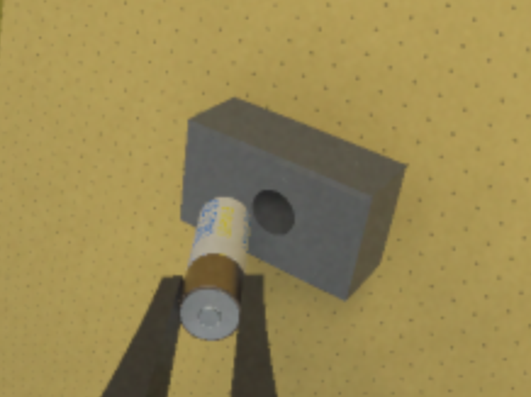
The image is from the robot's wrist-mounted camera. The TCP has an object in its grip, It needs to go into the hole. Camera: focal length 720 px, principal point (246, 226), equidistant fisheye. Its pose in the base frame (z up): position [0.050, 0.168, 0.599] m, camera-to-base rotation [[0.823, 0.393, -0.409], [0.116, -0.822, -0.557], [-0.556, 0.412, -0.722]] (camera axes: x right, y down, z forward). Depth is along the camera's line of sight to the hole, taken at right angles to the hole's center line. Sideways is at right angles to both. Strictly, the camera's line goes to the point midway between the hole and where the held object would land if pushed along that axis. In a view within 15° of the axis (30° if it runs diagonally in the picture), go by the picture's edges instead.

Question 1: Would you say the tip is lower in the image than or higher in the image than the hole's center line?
higher

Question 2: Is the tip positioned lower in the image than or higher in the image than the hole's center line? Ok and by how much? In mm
higher, 6.5 mm

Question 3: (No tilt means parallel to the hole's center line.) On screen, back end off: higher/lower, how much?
Lower, 18°

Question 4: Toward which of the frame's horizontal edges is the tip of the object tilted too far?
Toward the top edge

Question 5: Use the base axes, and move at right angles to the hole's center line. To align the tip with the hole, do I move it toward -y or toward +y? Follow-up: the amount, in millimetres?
-y, 5.2 mm

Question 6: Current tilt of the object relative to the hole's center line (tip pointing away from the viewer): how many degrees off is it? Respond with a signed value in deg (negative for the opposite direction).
27

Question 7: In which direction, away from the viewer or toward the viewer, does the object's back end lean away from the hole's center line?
toward

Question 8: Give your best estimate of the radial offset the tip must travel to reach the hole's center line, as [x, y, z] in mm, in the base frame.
[4.2, -5.2, 0.0]

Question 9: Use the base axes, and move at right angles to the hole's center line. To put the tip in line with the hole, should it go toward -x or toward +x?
+x

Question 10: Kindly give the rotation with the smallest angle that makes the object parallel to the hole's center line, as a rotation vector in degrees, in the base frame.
[9, -30, 0]

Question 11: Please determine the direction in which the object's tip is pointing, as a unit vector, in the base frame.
[-0.50, -0.15, -0.85]

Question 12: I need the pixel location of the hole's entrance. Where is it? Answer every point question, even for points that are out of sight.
(273, 212)

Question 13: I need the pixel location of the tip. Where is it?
(224, 220)

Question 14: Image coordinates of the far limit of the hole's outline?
(258, 223)

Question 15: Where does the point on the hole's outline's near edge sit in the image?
(288, 201)

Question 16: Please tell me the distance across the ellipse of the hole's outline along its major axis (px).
50 px

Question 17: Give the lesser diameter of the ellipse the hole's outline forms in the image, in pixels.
37 px

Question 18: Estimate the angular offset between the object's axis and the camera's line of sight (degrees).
25 degrees

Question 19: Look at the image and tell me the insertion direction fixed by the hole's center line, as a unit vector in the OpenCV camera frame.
[0.56, -0.41, 0.72]

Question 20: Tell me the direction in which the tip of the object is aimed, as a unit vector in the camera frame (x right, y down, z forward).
[0.04, -0.42, 0.91]

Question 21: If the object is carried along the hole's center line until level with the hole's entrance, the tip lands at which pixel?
(263, 192)

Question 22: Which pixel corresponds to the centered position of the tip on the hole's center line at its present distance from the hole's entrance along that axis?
(235, 241)

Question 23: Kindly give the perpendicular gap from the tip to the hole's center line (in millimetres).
6.7 mm
